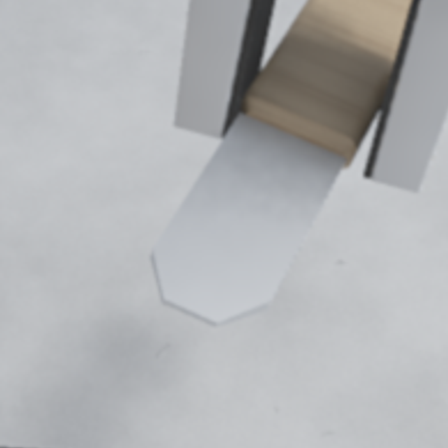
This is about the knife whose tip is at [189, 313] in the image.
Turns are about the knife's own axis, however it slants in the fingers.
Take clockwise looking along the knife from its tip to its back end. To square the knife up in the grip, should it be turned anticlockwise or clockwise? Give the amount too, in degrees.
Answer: anticlockwise, 4°
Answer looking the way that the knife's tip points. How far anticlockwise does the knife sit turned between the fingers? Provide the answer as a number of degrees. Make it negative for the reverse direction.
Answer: +4
